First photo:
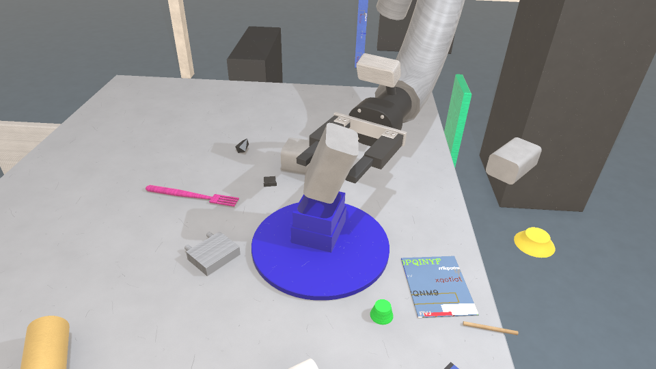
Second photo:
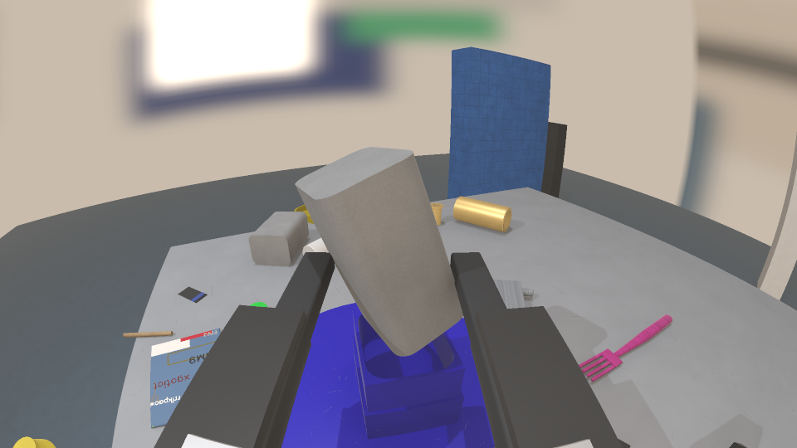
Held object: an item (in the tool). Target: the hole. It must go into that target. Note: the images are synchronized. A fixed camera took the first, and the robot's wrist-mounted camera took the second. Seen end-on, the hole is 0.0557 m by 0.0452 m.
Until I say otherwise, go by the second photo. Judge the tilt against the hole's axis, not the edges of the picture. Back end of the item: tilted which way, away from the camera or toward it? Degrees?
Toward the camera, 5.3°
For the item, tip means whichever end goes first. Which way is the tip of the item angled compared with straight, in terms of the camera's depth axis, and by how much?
Away from the camera, 5.3°
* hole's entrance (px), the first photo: [319, 202]
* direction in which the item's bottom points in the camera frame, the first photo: [-0.35, 0.70, 0.63]
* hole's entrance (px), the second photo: [402, 337]
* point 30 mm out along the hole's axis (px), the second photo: [403, 292]
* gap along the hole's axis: 20.5 mm
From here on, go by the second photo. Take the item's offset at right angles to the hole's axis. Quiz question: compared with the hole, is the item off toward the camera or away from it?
Toward it
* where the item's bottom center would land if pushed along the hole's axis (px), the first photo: [319, 200]
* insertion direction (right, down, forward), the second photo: [0.00, 0.93, 0.38]
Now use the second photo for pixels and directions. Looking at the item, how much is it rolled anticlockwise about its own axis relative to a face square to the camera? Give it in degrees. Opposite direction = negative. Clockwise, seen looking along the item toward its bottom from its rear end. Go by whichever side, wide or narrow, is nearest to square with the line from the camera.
15.6
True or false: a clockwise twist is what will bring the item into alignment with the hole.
True
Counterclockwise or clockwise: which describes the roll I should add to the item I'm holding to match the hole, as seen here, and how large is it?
Clockwise, 17.1°.
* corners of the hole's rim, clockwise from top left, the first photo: [310, 186], [343, 193], [330, 220], [294, 211]
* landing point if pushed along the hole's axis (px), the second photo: [408, 341]
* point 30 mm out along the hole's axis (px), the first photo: [320, 182]
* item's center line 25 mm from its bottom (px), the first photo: [326, 172]
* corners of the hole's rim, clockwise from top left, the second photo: [356, 311], [428, 302], [460, 366], [368, 381]
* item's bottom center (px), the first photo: [319, 186]
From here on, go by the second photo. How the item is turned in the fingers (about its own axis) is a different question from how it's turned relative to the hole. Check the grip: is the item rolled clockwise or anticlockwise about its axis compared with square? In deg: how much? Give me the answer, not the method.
29.9 deg anticlockwise
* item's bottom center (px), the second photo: [409, 311]
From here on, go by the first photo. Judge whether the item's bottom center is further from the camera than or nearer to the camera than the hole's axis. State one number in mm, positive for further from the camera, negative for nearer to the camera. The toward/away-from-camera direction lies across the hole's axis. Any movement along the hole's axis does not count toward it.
4.5
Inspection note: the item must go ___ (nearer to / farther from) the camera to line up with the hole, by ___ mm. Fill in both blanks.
Nearer to, 4.5 mm
